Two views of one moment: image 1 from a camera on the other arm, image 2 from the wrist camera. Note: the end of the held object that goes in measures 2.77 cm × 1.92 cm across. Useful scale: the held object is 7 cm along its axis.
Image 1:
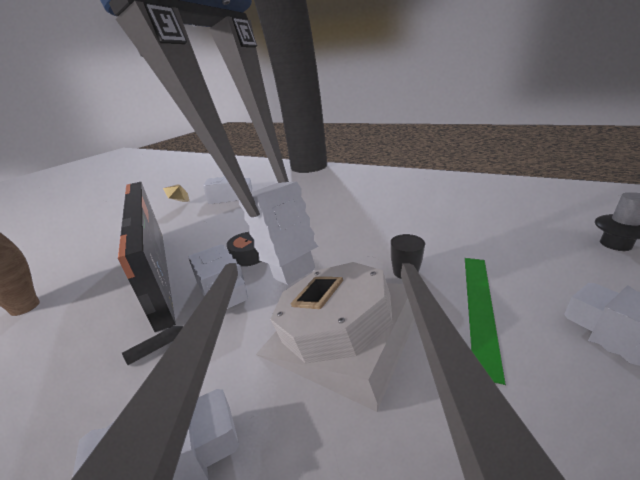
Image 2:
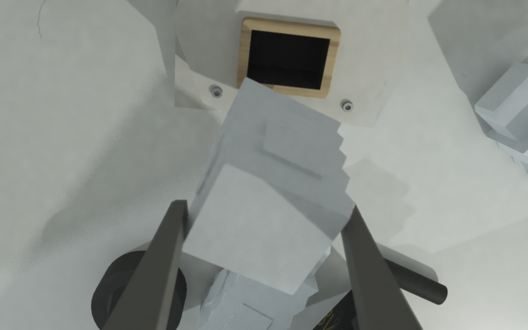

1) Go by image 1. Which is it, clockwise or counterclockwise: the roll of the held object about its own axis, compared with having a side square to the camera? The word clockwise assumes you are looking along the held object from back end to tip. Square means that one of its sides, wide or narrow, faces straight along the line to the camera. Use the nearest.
Counterclockwise

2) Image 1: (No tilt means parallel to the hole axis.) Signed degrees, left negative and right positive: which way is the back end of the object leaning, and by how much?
+5°

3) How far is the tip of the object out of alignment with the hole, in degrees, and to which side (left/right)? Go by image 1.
5 degrees, left

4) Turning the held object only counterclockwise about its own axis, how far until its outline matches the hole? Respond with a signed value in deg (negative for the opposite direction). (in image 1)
19

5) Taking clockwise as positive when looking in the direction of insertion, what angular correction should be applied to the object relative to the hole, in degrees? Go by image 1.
-19°

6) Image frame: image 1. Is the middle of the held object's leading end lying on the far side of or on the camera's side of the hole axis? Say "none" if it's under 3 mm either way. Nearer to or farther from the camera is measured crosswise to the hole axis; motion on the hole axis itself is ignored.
Far side

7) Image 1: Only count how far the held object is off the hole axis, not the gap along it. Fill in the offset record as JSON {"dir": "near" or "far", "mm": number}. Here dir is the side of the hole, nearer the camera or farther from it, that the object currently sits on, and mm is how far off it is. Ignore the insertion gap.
{"dir": "far", "mm": 14}

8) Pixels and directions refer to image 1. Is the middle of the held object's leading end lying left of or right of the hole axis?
Left

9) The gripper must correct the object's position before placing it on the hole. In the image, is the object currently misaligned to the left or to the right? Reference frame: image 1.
To the left

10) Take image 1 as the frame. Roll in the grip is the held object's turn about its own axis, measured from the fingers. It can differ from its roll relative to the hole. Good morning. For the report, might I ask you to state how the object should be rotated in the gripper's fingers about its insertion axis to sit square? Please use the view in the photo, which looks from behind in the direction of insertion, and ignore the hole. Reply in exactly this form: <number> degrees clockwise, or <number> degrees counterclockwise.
25 degrees counterclockwise

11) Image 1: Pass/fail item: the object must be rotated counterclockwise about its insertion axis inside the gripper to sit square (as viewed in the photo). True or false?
True

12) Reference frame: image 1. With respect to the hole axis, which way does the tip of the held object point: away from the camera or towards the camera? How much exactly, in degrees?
Towards, 2°

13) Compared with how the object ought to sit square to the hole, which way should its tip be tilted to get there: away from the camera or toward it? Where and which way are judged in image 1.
Away from the camera
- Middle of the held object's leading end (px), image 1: (295, 275)
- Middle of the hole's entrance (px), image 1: (316, 290)
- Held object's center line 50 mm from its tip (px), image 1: (275, 215)
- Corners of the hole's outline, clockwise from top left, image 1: (315, 278), (337, 279), (318, 302), (295, 301)
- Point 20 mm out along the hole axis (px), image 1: (307, 267)
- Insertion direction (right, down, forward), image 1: [0.33, 0.88, 0.35]
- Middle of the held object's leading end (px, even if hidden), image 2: (275, 115)
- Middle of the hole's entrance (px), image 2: (287, 60)
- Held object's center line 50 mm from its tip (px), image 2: (267, 190)
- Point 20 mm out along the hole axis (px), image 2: (289, 82)
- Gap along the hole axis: 12 mm
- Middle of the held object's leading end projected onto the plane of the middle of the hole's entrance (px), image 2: (275, 102)
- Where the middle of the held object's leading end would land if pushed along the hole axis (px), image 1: (300, 287)

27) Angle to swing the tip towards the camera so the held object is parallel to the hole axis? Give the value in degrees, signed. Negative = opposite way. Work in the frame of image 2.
3

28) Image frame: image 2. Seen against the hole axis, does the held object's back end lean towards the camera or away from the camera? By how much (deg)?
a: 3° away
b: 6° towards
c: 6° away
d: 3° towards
d

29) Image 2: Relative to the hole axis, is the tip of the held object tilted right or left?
Right

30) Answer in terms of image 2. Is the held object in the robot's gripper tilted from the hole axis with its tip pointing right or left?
Right
